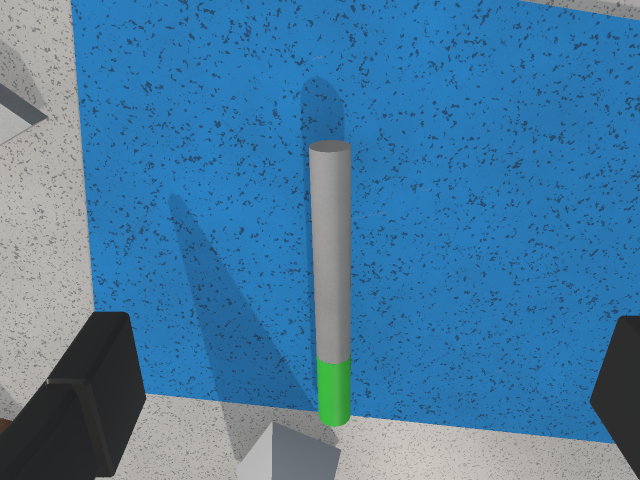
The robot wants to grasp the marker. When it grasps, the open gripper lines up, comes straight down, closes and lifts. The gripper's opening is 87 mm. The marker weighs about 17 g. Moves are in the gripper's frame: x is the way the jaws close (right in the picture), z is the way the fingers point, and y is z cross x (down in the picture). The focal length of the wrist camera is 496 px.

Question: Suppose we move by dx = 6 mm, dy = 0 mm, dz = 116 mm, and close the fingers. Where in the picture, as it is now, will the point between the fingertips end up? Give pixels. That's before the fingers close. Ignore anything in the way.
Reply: (358, 163)

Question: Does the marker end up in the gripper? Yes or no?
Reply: Yes

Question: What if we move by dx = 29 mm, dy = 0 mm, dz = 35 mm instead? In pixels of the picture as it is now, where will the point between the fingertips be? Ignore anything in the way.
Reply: (472, 265)

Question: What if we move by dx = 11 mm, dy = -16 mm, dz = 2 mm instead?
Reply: (440, 282)
